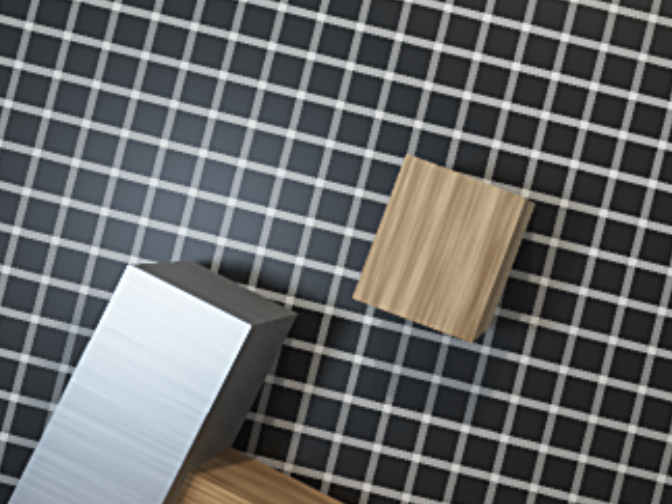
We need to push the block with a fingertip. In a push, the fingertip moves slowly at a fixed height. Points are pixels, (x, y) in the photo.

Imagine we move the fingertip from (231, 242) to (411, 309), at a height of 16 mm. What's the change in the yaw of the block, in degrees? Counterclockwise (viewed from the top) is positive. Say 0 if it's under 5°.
38
